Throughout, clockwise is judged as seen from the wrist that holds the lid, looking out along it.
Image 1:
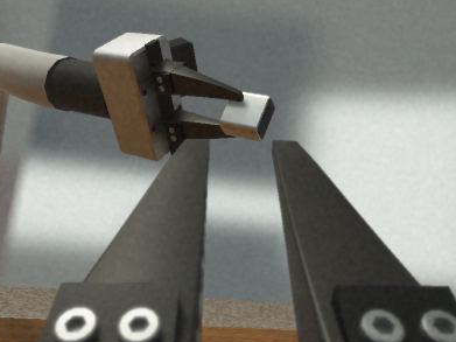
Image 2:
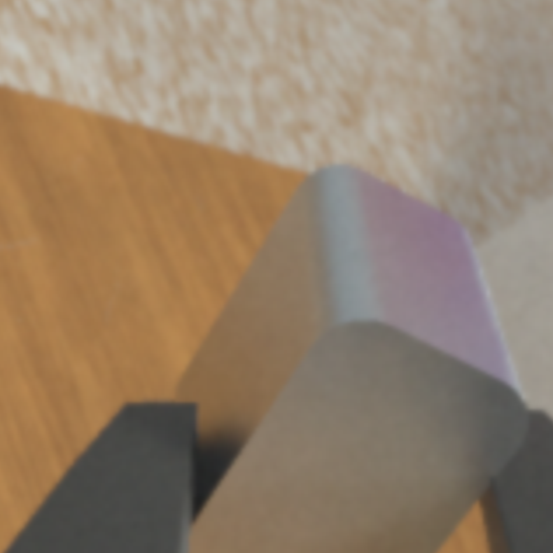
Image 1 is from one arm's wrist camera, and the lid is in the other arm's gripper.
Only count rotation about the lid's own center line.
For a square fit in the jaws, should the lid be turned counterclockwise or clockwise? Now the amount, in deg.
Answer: 28° counterclockwise
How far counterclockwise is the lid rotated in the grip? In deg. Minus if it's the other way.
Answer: -28
